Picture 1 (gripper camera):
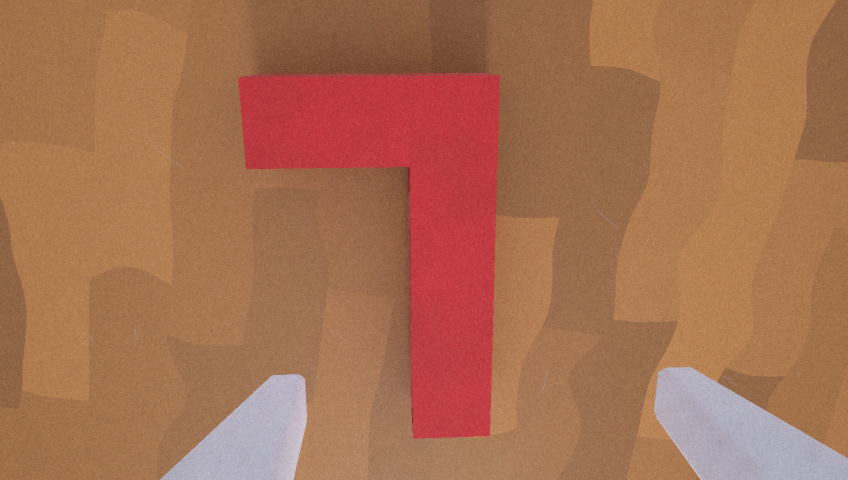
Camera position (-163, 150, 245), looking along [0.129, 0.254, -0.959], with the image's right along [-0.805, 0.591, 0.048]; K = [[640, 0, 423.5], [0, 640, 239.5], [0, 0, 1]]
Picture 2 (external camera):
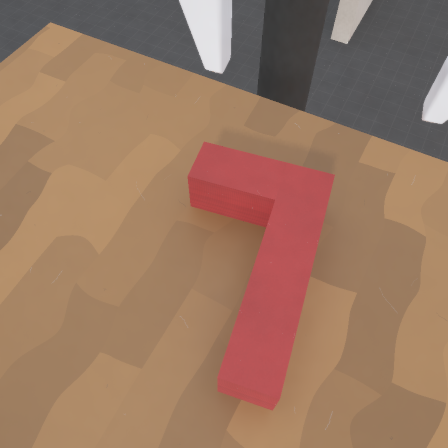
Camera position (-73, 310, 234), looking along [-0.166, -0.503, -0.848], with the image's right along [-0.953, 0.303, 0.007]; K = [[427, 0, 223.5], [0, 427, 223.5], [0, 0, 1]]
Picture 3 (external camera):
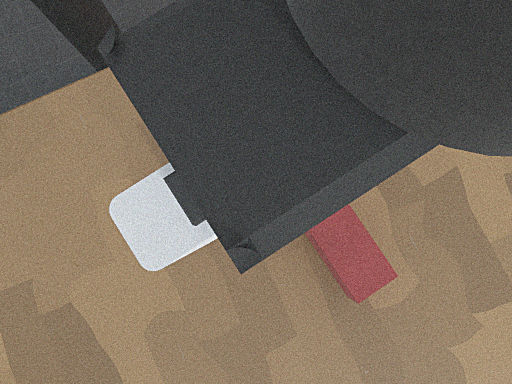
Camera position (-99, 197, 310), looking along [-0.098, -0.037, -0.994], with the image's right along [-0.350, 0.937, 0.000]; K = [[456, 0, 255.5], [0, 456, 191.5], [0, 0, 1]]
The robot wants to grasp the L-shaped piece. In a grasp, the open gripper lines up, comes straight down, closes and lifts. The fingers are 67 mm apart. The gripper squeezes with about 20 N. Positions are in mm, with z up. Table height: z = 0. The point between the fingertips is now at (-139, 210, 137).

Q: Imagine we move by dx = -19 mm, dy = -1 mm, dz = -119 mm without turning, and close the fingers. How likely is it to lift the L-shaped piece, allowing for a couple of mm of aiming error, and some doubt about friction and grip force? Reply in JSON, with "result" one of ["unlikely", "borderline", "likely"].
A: {"result": "likely"}

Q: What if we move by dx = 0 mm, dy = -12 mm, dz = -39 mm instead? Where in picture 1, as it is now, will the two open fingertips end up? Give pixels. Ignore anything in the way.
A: (294, 278) and (568, 275)

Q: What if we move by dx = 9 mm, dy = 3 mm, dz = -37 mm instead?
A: (303, 349) and (572, 344)

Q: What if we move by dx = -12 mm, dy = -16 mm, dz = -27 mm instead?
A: (316, 254) and (616, 251)

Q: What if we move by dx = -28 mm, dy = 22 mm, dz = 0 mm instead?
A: (494, 397) and (834, 390)

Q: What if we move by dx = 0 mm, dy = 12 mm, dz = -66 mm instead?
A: (362, 311) and (589, 308)

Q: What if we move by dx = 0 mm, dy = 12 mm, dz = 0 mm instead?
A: (344, 440) and (685, 432)

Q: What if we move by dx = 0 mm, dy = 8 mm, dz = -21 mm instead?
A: (341, 375) and (638, 370)

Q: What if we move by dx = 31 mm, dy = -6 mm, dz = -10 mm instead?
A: (176, 434) and (499, 426)
